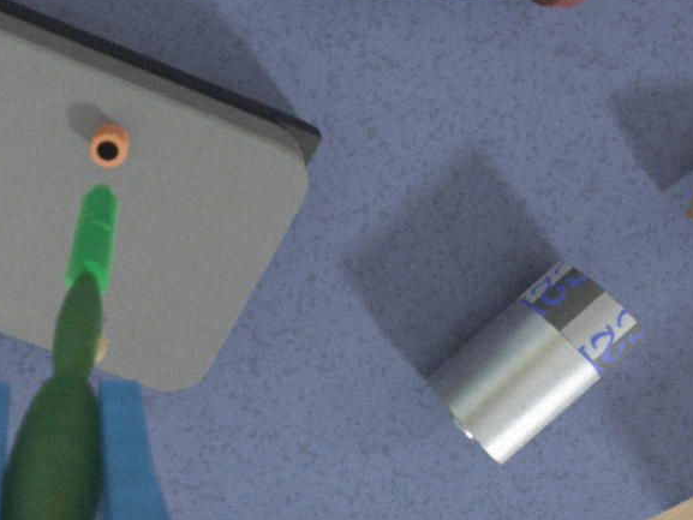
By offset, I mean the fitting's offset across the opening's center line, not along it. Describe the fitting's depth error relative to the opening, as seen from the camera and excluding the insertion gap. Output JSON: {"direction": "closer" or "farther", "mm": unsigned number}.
{"direction": "closer", "mm": 1.0}
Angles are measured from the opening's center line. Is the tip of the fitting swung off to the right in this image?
No.
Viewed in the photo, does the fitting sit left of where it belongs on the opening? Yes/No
No
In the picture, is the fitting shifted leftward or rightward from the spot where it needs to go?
It's shifted rightward.
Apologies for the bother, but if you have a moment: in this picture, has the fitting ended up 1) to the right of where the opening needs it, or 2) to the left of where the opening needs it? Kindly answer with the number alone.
1
